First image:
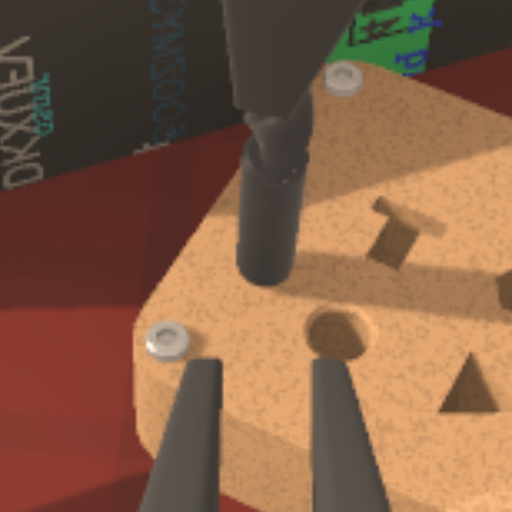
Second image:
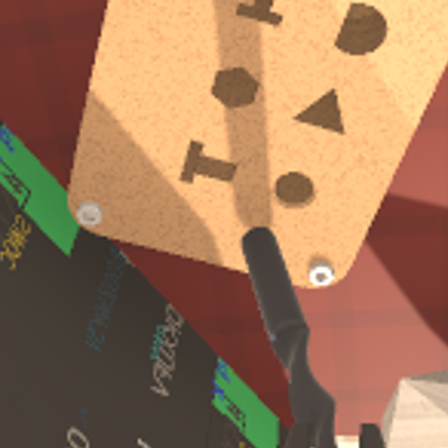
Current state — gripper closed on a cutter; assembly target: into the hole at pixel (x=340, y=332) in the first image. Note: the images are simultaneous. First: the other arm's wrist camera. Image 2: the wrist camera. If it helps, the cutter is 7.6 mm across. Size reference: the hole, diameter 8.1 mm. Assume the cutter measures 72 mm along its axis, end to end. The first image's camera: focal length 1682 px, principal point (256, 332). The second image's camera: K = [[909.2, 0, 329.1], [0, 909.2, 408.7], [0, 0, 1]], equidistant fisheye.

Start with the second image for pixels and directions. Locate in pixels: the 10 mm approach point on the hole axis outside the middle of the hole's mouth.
(291, 218)

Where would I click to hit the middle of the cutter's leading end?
(257, 239)

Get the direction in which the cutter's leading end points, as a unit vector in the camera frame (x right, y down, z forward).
[-0.25, -0.70, 0.67]

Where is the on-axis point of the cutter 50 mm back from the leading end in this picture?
(312, 404)

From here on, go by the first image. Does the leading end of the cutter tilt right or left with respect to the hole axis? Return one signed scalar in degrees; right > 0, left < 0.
-1

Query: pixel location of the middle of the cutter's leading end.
(264, 262)

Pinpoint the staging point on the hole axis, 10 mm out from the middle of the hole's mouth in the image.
(347, 286)

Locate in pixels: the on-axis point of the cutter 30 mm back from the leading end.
(274, 162)

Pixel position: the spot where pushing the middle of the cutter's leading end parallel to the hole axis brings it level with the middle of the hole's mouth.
(264, 272)

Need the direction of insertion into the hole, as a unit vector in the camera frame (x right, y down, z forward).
[-0.04, 0.57, 0.82]

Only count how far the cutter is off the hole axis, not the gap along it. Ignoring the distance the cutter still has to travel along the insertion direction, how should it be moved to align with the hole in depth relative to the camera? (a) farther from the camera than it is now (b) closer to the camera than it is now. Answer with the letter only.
b

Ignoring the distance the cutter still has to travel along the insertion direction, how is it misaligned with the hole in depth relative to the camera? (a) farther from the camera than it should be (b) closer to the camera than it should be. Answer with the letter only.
a

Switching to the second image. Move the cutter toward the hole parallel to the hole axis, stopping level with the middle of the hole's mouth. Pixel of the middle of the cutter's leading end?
(258, 233)

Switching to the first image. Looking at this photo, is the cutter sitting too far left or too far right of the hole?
It's sitting too far left.

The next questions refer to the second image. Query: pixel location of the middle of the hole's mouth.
(293, 190)

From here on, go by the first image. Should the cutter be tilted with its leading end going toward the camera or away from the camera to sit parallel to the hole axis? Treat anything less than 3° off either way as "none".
toward

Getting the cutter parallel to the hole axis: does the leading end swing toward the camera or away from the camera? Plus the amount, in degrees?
toward, 15°

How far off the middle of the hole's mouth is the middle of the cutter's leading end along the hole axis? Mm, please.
2 mm

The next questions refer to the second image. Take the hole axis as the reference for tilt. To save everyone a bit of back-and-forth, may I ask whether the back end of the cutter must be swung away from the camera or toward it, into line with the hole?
Away

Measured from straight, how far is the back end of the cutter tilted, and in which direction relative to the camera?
4°, toward the camera
